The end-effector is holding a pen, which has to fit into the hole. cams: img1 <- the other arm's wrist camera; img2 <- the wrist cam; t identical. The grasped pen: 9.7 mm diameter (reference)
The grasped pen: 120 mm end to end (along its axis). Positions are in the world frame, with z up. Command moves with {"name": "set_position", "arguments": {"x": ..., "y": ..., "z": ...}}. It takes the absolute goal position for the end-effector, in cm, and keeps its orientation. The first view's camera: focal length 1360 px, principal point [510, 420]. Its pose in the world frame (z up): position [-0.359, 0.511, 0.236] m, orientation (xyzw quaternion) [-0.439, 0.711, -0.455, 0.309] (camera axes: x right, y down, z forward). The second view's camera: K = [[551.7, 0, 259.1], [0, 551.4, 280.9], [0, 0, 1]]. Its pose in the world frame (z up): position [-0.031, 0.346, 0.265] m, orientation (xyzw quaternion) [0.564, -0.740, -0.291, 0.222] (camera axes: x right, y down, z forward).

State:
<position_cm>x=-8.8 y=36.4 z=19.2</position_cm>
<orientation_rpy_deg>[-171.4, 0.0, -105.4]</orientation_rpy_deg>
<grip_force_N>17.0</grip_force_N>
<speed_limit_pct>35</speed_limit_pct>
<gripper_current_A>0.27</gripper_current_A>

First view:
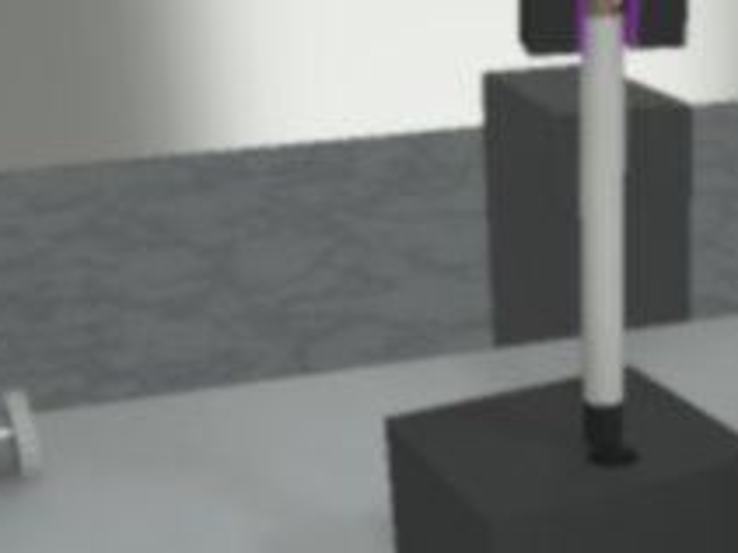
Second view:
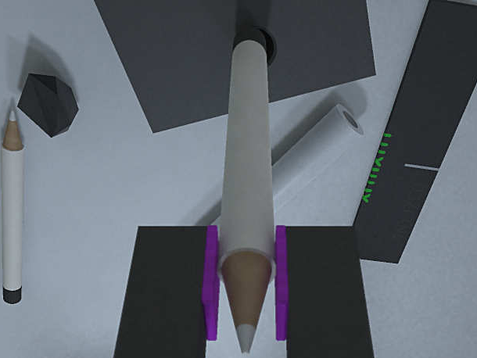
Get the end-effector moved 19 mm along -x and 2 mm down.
{"name": "set_position", "arguments": {"x": -10.7, "y": 36.4, "z": 19.0}}
